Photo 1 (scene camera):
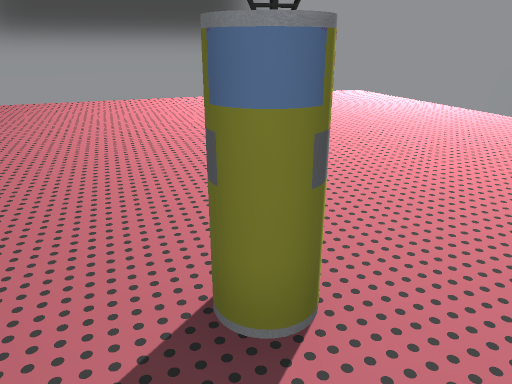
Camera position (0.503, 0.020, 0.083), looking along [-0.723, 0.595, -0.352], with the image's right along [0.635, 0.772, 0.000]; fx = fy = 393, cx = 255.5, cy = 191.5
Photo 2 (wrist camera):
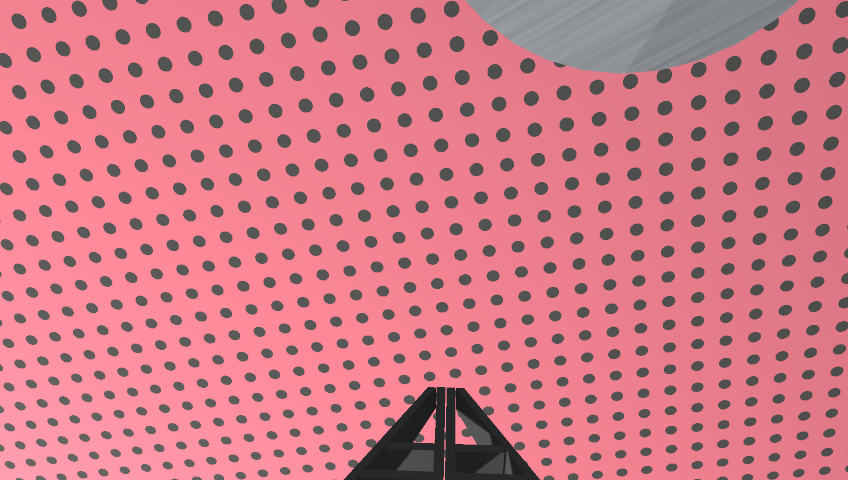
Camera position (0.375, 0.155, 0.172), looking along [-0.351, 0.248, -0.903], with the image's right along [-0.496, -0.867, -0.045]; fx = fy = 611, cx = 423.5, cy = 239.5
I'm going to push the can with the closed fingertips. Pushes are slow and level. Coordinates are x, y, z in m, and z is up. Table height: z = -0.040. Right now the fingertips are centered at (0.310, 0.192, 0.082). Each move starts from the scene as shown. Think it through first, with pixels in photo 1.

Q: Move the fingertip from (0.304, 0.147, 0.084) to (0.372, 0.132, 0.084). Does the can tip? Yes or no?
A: Center of mass: (266, 177)
Path: (205, 43) to (263, 43)
The push is 0.124 m up, and the edge of the base is 0.026 m past the center of mass.
Tipping takes table friction over about 0.2, and most tables have more.
Answer: Yes

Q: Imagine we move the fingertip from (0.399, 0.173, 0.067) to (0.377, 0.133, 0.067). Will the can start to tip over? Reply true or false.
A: Center of mass: (266, 177)
Path: (376, 84) to (273, 86)
The push is 0.107 m up, and the edge of the base is 0.026 m past the center of mass.
Tipping takes table friction over about 0.2, and most tables have more.
Answer: true
